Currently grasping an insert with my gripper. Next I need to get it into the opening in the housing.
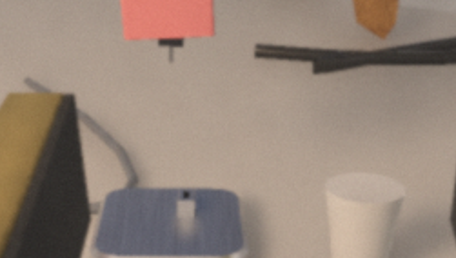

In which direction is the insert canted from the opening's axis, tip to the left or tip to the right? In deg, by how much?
0 degrees
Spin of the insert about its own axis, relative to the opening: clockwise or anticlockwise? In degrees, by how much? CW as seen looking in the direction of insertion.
Hard to tell from this view: somewhere between 6 degrees clockwise and 40 degrees anticlockwise. I'd look again from closer, or from another side.
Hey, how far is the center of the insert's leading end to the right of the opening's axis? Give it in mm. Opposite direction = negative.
-4.1
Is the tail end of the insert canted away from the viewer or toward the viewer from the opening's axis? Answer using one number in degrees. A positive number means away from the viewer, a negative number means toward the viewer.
0
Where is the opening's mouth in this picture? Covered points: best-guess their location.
(186, 194)
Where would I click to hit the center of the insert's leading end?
(171, 60)
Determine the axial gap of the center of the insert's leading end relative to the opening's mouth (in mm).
39.2
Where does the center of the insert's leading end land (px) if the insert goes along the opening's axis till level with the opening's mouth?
(172, 194)
